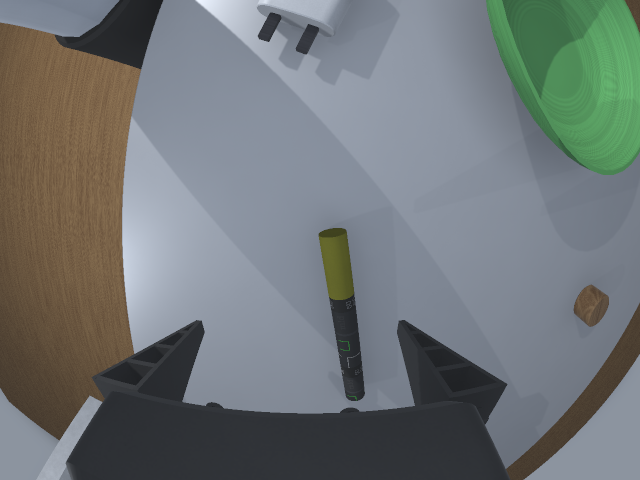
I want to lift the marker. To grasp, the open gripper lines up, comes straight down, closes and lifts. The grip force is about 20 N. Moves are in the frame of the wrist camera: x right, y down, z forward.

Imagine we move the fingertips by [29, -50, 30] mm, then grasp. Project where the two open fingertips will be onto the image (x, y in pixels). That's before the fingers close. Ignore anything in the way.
[269, 226] and [432, 225]

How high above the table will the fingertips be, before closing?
10 mm

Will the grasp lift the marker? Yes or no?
No
